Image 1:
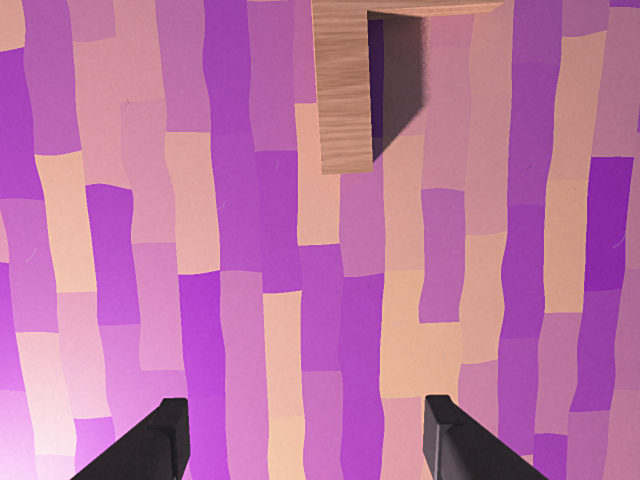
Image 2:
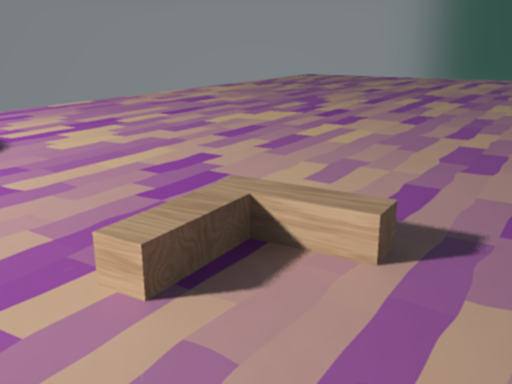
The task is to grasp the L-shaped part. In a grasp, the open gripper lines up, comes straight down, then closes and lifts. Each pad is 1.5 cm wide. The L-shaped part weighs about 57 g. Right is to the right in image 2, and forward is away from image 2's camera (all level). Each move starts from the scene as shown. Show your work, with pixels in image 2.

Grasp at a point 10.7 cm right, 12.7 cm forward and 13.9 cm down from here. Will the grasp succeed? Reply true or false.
Open fingertips: (216, 189) and (316, 208)
Their height above the table: 1.1 cm
Way in: a finger hits the L-shaped part at (310, 190).
Answer: false

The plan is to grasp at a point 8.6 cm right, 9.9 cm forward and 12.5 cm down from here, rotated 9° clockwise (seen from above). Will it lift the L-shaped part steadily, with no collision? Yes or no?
Open fingertips: (177, 175) and (269, 200)
Their height above the table: 2.5 cm
Way in: clear.
Between the pads: nothing. They close 0.2 cm short of it.
Answer: No

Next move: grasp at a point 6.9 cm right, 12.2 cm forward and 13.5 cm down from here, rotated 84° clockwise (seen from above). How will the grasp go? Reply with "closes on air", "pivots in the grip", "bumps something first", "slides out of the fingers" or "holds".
Open fingertips: (152, 210) and (224, 179)
Their height above the table: 1.5 cm
Way in: clear.
Between the pads: nothing. They close 0.6 cm to the side of it.
Answer: closes on air
